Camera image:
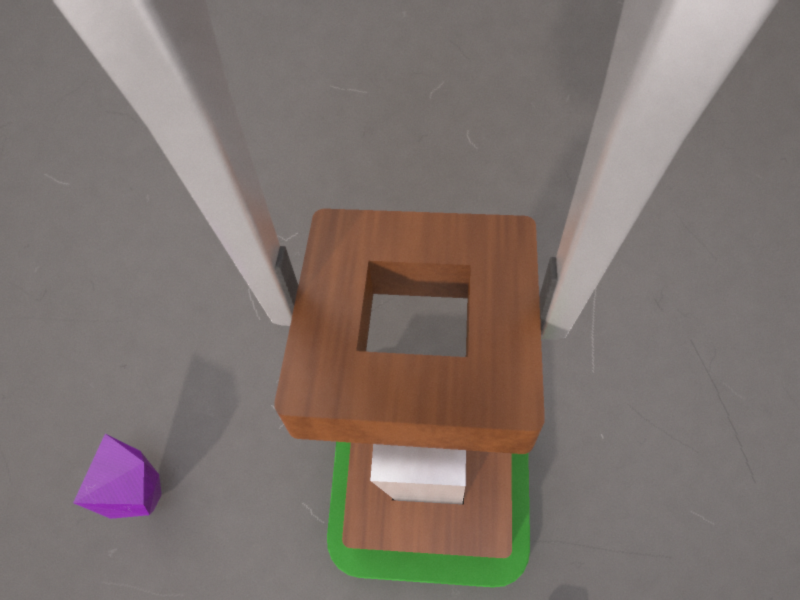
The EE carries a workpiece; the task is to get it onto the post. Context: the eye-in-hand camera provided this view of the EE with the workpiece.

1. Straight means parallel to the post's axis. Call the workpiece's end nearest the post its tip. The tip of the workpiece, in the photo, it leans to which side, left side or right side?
left
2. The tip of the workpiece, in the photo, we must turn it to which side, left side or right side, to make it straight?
right
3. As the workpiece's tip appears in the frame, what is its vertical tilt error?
Tip tilted down
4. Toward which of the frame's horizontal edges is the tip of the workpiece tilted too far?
Toward the bottom edge
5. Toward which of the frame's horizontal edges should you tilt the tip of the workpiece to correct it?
Toward the top edge
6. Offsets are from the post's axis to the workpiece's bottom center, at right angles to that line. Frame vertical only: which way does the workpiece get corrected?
Toward the bottom
